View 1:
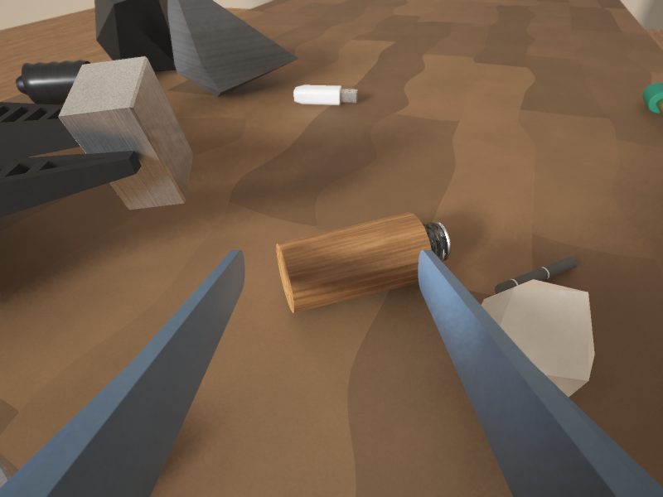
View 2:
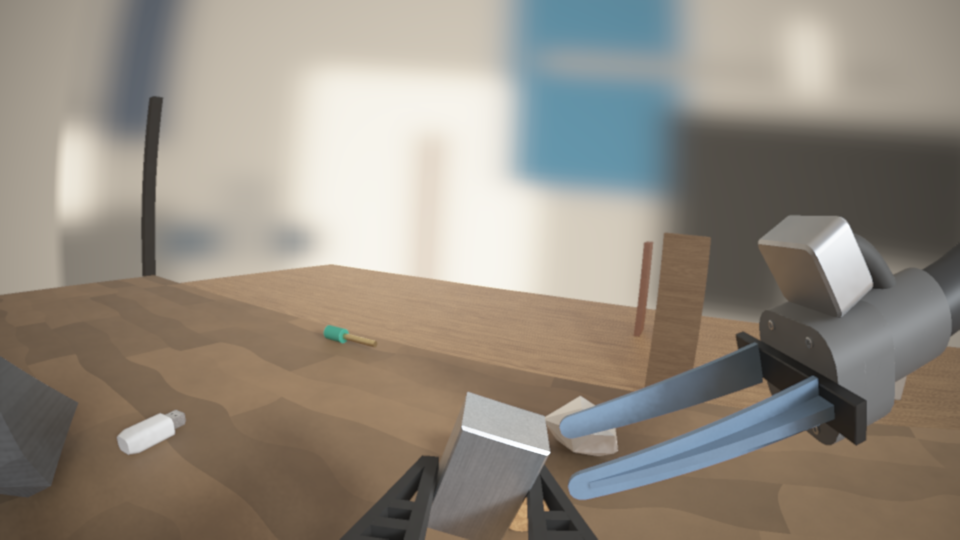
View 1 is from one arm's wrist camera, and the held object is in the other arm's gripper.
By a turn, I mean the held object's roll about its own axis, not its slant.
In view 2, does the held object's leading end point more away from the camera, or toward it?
Away
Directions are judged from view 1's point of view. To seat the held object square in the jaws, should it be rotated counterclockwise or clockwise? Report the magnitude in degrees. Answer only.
Clockwise, 16°
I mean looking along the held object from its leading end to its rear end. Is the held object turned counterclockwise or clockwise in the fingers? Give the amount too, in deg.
Counterclockwise, 16°
